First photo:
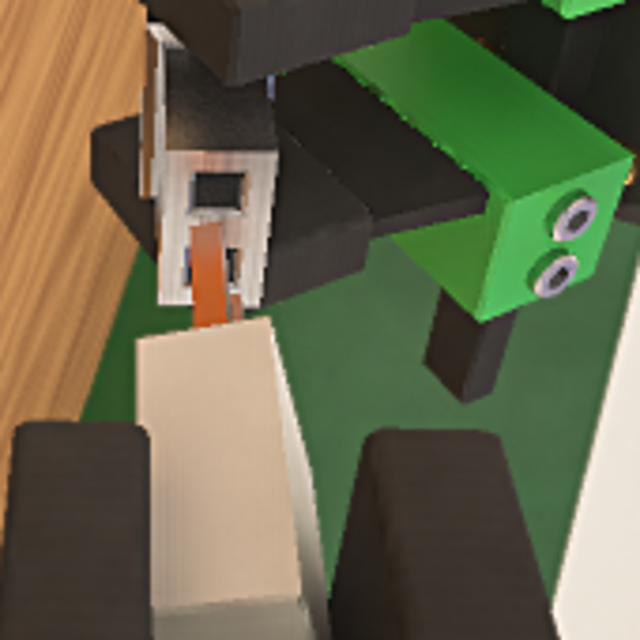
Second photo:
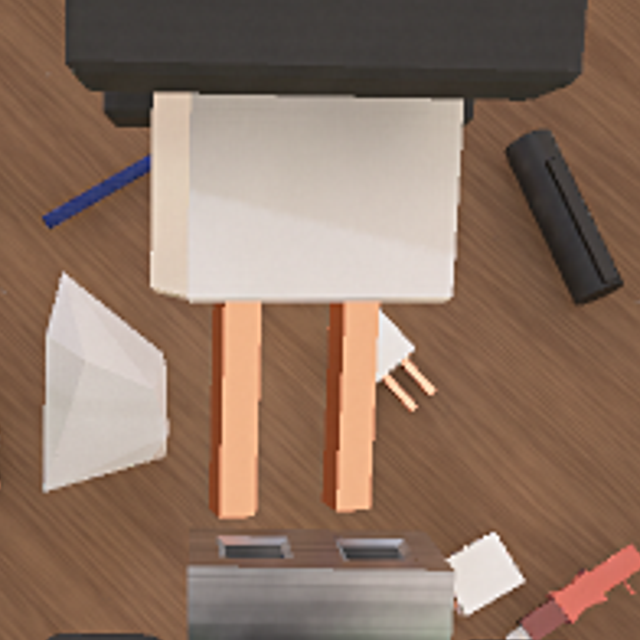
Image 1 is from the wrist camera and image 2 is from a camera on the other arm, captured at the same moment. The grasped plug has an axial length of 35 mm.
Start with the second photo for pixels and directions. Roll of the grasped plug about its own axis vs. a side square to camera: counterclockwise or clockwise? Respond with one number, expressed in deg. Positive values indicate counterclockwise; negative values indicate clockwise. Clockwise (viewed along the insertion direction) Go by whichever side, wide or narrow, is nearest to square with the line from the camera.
+21
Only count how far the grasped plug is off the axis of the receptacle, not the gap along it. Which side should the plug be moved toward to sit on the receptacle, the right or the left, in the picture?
right
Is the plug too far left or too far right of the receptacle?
left
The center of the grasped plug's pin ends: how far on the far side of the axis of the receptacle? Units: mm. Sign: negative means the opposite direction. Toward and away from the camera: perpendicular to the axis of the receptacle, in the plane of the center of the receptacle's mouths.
0
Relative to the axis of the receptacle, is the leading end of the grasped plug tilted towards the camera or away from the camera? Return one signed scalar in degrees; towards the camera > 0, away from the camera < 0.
0
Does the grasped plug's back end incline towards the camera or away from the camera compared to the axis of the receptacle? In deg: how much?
0°
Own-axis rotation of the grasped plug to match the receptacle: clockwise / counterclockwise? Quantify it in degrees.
Clockwise, 16°
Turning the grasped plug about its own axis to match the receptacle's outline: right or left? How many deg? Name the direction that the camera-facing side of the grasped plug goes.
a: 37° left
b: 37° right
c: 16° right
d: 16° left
d
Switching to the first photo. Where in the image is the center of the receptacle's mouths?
x=215, y=232
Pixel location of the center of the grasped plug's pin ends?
x=217, y=271
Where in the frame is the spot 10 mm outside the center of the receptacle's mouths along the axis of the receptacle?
x=222, y=321
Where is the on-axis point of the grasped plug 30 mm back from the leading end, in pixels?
x=244, y=611
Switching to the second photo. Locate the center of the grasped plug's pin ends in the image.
x=289, y=508
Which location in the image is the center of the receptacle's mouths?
x=314, y=547
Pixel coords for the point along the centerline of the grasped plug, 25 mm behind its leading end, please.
x=303, y=117
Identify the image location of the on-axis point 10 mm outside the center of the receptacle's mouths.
x=320, y=399
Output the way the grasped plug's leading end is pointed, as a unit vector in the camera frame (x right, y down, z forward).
[-0.02, 0.99, 0.17]
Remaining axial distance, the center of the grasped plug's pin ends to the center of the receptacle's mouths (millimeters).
3 mm
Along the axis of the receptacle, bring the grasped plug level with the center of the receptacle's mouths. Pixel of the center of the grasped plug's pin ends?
x=288, y=548
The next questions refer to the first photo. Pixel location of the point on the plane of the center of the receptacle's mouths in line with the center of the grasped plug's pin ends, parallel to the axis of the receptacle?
x=216, y=248
